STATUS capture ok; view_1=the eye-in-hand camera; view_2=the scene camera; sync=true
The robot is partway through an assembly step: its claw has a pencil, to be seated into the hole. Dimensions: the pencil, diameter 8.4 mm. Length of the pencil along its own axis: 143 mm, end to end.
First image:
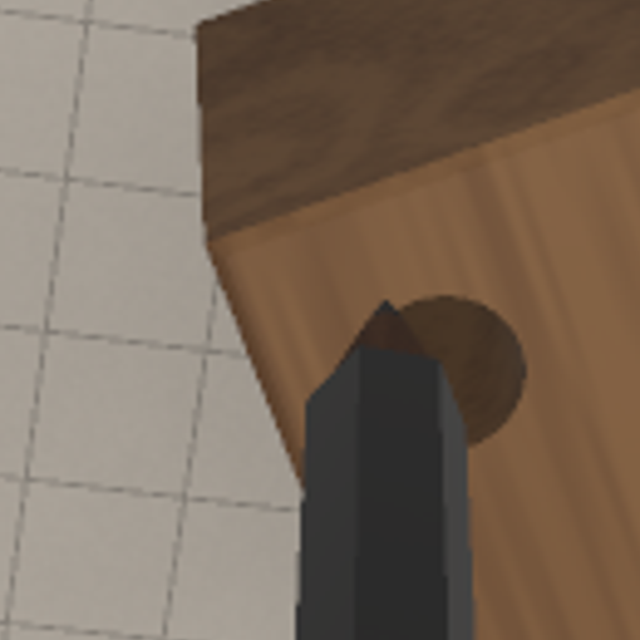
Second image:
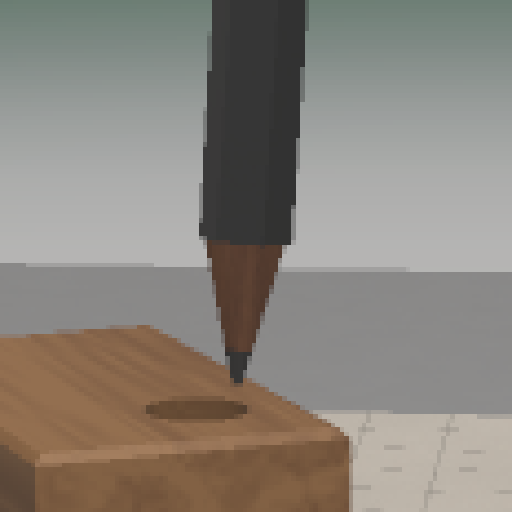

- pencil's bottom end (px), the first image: (385, 307)
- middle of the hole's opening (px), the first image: (442, 374)
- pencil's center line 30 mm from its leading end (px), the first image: (386, 578)
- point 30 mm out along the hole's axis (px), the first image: (492, 606)
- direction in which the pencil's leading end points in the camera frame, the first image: [0.00, -0.39, 0.92]
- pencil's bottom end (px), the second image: (236, 384)
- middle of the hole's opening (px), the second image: (196, 409)
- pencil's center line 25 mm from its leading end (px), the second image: (253, 103)
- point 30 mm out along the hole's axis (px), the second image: (195, 80)
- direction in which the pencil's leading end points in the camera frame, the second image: [-0.04, 0.99, 0.14]
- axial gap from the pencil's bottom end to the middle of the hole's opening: 3.5 mm
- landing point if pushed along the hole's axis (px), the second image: (236, 422)
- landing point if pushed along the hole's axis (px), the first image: (381, 286)

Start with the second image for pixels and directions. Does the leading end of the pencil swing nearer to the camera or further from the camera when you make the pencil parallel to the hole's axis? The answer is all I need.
further

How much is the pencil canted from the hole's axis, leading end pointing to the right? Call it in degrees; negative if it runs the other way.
-4

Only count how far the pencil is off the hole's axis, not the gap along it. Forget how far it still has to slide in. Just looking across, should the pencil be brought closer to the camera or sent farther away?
farther away

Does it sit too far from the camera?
No.

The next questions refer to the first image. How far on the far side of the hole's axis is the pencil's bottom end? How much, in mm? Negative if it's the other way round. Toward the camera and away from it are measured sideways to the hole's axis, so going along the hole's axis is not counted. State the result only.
-6.0

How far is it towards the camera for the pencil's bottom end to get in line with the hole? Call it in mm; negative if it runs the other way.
-6.0

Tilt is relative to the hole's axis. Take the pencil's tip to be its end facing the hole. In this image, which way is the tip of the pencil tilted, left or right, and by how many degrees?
Right, 4 degrees

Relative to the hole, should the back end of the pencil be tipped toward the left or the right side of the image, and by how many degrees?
Toward the right side, 4 degrees
